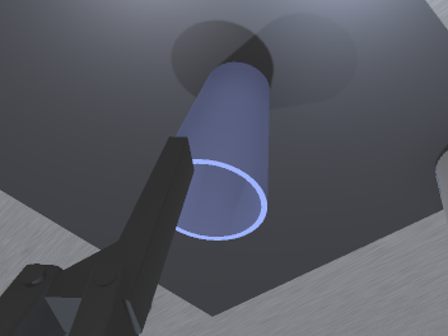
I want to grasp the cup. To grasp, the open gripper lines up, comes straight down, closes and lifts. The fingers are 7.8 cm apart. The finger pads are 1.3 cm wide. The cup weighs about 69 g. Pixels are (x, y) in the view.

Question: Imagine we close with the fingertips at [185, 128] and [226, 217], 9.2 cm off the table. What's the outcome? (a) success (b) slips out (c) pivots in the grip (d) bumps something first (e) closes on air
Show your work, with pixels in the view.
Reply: Way in: clear.
The fingers overlap it by 2.2 cm from their tips.
Width at the pads: 6.8 cm
Once gripped, the pads press on it head-on.
Weight: about 69 g
Center of mass: [225, 136], 0.6 cm horizontally from the middle of where it's gripped
The pads can hold that.
Answer: a
